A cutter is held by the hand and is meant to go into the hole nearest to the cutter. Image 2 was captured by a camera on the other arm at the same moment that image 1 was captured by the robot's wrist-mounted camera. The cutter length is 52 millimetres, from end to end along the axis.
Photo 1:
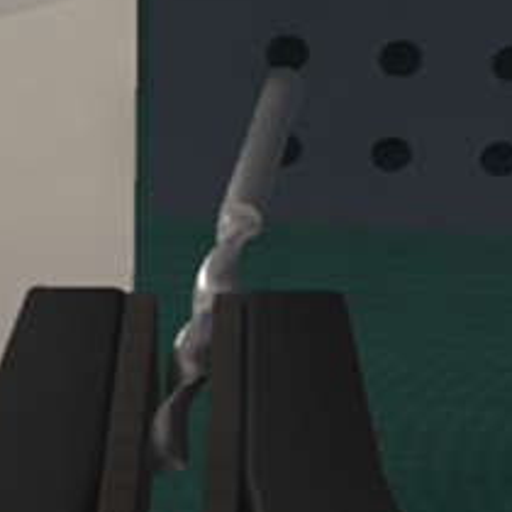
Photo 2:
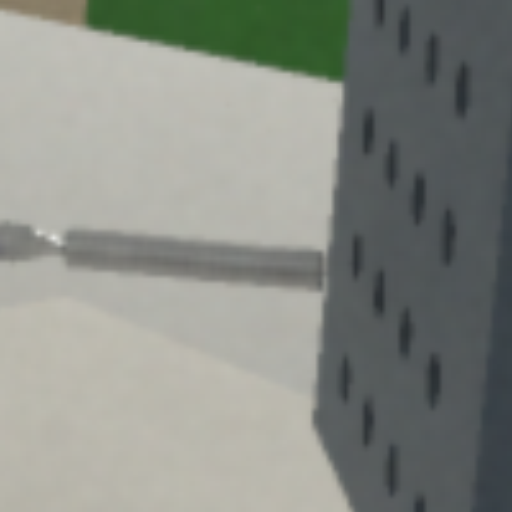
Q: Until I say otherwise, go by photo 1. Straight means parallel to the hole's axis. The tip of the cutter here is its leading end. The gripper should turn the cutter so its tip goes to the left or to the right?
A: So the tip goes to the left.

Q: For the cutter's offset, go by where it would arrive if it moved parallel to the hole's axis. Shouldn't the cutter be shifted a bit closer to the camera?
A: Yes

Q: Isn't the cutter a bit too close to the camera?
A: No

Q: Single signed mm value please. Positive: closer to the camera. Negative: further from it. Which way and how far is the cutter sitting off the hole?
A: -1.6
